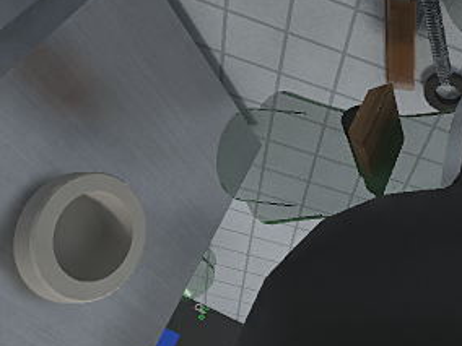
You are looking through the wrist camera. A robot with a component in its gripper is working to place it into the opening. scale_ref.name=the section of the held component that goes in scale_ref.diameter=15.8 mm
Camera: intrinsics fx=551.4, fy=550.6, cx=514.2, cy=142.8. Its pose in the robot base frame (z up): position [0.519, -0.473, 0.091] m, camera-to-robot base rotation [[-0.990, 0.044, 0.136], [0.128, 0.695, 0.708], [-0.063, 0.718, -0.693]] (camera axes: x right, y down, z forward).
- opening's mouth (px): (96, 235)
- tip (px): (245, 154)
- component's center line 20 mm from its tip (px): (359, 165)
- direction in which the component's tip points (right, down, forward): [-0.99, -0.09, 0.11]
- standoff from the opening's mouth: 31 mm
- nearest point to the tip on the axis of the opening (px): (255, 232)
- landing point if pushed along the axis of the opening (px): (83, 161)

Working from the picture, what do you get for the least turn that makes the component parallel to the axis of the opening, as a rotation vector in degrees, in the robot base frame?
[0, -5, 7]

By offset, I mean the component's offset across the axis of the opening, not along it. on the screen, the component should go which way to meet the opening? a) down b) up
a

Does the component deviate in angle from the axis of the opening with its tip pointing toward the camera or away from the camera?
toward

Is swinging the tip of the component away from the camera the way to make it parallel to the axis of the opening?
yes

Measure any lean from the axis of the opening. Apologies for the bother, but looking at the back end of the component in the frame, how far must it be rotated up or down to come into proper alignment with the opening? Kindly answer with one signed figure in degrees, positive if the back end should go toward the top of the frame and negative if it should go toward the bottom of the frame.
+7.8°

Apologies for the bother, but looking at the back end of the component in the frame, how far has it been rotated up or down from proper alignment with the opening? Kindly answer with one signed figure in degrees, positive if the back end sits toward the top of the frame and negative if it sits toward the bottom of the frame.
-7.8°

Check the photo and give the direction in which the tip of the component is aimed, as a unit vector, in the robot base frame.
[0.99, -0.11, -0.08]

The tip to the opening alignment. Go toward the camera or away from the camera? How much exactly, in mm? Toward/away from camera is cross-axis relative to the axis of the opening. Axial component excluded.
3 mm away

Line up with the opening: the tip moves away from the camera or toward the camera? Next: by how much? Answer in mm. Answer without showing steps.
3 mm away

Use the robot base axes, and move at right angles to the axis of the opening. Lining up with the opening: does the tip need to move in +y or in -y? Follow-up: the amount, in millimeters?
11 mm +y
